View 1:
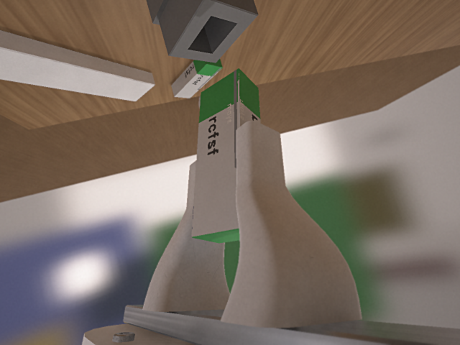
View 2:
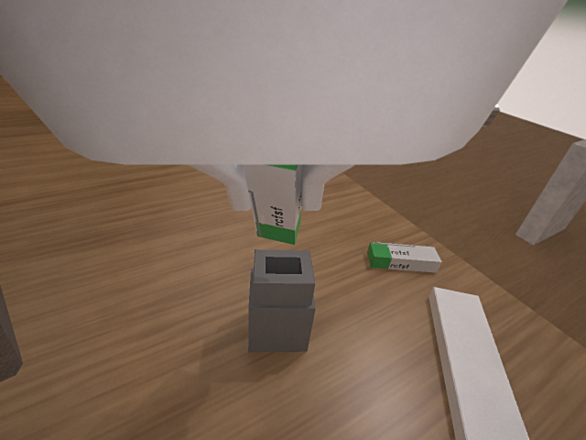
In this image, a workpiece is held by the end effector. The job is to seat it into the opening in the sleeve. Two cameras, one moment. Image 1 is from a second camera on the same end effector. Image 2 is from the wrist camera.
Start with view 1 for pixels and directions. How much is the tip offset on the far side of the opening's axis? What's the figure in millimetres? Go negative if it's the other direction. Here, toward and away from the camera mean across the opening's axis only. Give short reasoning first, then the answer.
View 1: tip at (229, 89), opening at (211, 36)
View 2: tip at (279, 230), opening at (283, 265)
Let g be the gap along the axis, d the offset away from view 1's camera, and s the offset to the right in view 1
s ≈ 0.6 mm
In view 1 it looks 18.2 mm out along the axis: 0.82 g + 0.57 d = 18.2
In view 2 it looks -3.5 mm across the axis (right is positive): 0.65 d - 0.76 s = -3.5
Solving: g = 25.5 mm, d = -4.7 mm
=> -4.7

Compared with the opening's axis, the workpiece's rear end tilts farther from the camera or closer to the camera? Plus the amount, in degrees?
Closer, 21°

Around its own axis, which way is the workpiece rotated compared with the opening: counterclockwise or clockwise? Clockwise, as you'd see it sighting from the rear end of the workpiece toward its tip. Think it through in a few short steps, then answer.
Across its tip, its midline runs from (211, 100) to (249, 77)
Matched to the opening, that would run from (216, 103) to (243, 74)
So it's rolled about 17° clockwise
=> Clockwise

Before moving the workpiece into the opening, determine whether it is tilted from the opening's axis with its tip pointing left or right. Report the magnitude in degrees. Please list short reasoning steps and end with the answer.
Tip at (229, 89)
50 mm back along its center line: (229, 223)
If it were straight, that would be at (269, 221)
The difference has a component of 35.0 px left
At about 3.16 px/mm, that's 35.0 / 3.16 = 11.1 mm
Its rear end leans asin(11.1 / 50) = 13° that way, so its tip points right
=> Right, 13°

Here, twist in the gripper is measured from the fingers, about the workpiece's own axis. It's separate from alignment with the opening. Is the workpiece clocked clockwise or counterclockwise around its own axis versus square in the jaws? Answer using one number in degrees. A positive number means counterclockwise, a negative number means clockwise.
-14
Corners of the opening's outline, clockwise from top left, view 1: (211, 15), (237, 23), (212, 53), (187, 49)
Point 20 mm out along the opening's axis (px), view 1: (225, 82)
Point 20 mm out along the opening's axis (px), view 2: (286, 235)
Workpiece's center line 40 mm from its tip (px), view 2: (275, 177)
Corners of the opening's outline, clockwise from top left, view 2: (265, 256), (300, 257), (302, 274), (265, 273)
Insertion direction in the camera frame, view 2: [-0.08, 0.81, 0.58]
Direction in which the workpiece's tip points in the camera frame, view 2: [0.00, 0.50, 0.87]
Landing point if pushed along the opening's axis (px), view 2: (276, 269)
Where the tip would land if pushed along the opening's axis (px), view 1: (210, 28)
